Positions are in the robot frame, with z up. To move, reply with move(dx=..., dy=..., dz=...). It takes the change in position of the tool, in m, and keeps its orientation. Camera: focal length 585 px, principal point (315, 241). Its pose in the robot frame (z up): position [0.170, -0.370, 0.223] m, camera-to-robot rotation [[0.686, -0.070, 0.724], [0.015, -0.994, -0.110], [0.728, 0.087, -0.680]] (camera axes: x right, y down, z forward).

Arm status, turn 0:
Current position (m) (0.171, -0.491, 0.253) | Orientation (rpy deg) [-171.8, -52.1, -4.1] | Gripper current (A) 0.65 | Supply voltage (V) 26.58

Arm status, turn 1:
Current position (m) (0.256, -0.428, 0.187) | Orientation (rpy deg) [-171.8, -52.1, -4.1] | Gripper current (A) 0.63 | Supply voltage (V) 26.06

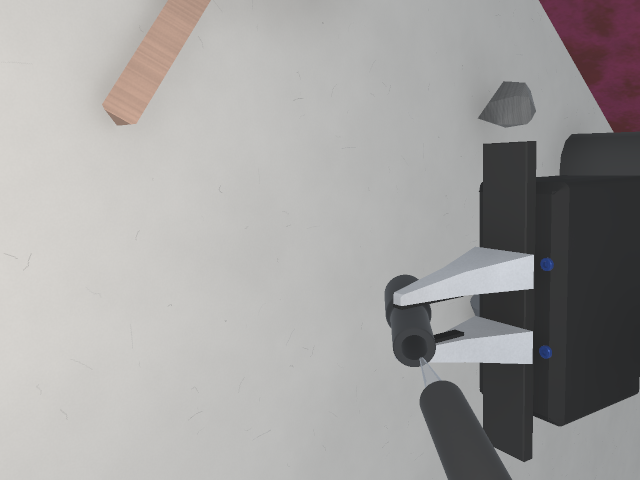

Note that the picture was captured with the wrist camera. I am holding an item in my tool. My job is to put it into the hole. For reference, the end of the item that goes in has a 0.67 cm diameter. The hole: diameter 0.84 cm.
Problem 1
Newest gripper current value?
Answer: 0.63 A
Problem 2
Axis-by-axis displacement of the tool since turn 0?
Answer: (0.085, 0.063, -0.066)
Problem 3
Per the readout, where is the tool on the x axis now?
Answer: 0.256 m
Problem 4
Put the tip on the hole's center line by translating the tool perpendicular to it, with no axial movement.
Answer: move(dx=-0.001, dy=-0.001, dz=-0.001)
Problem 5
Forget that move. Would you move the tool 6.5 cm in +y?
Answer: move(dx=0.000, dy=0.065, dz=0.000)
